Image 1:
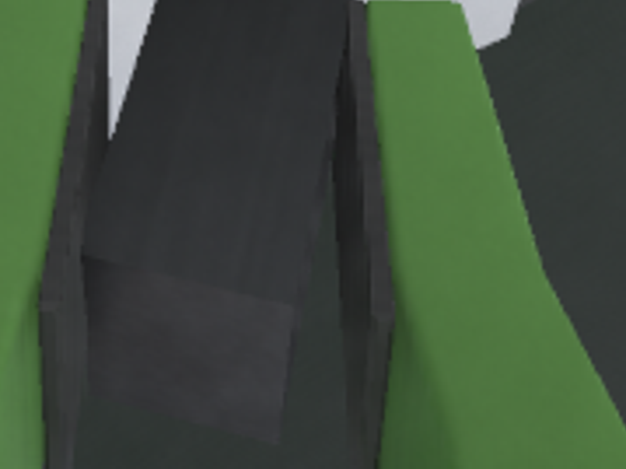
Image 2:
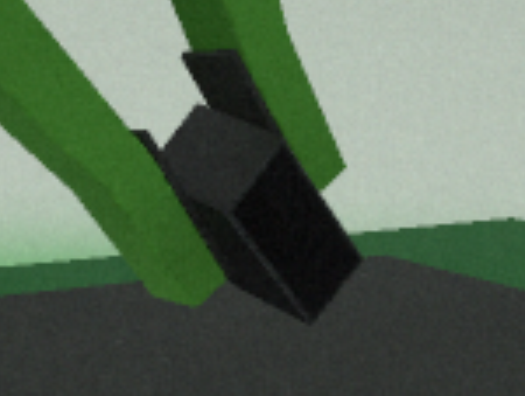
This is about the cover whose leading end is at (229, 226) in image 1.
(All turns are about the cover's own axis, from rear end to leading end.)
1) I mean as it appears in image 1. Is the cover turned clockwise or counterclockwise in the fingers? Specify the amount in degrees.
clockwise, 12°

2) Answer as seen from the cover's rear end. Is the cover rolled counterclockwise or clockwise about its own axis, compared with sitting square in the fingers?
clockwise

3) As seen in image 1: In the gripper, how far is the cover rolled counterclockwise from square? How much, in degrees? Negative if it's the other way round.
-12
